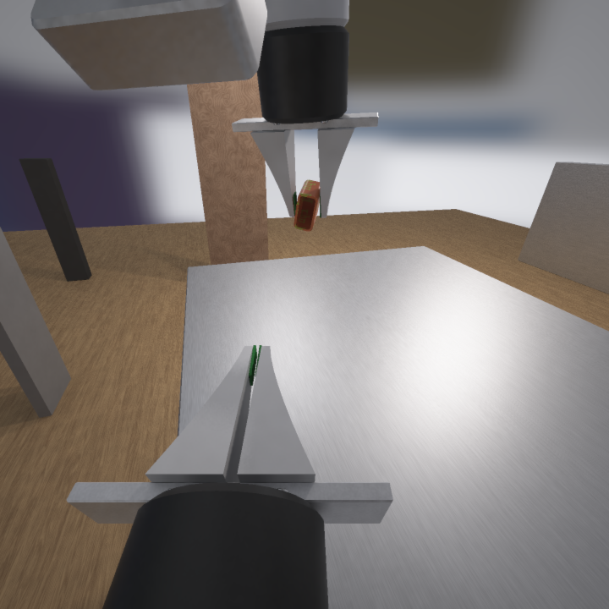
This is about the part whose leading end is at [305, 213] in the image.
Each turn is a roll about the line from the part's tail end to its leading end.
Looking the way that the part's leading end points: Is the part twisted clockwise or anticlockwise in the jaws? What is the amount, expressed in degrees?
13° anticlockwise
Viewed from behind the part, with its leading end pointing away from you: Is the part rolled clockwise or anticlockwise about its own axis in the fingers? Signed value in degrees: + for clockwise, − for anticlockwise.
-13
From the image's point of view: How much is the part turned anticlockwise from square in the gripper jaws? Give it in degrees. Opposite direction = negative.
-13
